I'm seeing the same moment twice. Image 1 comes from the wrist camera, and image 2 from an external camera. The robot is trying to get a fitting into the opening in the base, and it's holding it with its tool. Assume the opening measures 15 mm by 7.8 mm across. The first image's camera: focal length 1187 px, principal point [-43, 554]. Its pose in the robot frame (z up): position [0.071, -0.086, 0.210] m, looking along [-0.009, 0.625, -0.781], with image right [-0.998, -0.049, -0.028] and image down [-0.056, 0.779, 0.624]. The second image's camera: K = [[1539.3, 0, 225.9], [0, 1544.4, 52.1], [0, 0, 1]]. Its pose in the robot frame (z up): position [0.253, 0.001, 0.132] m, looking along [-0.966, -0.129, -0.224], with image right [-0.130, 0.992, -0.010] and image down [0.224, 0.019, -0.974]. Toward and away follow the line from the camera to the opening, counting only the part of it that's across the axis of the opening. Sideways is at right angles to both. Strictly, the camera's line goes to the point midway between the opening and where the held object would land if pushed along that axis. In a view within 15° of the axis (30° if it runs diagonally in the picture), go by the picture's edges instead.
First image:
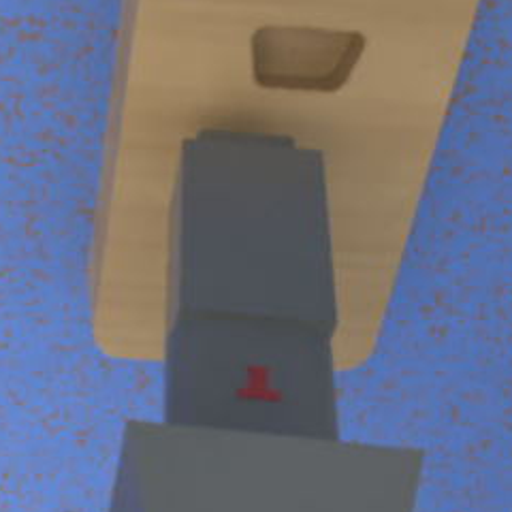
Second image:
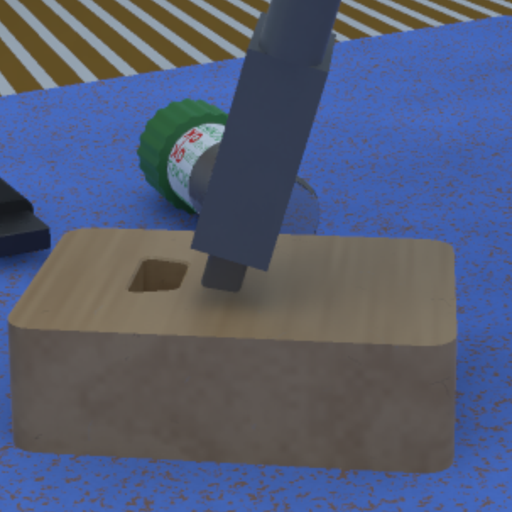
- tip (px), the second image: [224, 272]
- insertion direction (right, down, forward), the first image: [0.03, -0.62, 0.78]
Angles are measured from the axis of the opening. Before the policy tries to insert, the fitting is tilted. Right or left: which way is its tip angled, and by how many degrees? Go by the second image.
Left, 15 degrees
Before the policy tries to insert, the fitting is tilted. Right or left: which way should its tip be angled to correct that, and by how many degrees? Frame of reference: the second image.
Right, 15 degrees
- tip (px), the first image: [242, 150]
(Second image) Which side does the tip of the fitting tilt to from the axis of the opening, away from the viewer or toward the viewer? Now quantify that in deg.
7° away
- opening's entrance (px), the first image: [305, 61]
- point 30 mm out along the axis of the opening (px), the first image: [357, 139]
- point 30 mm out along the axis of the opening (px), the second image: [155, 89]
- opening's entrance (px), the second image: [159, 274]
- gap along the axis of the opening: 3 mm
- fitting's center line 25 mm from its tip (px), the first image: [245, 273]
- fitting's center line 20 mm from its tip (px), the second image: [259, 156]
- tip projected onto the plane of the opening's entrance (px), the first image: [238, 142]
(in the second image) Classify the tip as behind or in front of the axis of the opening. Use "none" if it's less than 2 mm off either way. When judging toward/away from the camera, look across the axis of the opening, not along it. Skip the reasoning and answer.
in front
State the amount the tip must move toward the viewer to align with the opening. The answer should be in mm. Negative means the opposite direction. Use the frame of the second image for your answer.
-8
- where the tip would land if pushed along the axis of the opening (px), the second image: [224, 292]
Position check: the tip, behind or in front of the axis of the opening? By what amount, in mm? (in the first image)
5 mm behind
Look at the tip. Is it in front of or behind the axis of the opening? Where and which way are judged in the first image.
behind
